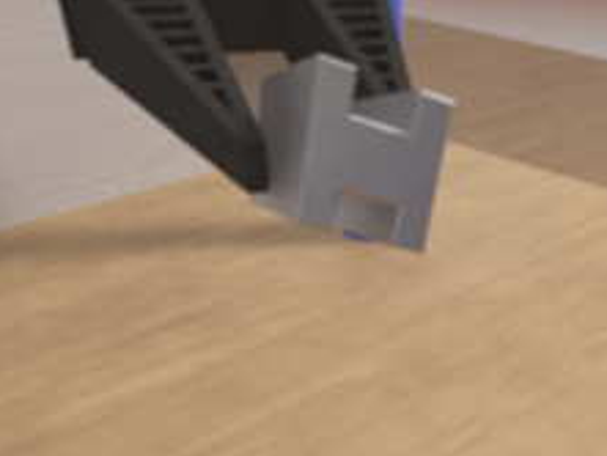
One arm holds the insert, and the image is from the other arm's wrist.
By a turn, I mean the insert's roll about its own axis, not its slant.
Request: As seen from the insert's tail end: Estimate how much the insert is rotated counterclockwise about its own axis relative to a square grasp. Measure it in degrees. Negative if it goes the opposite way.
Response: +18
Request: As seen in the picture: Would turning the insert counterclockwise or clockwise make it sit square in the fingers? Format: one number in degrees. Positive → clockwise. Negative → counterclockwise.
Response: -18
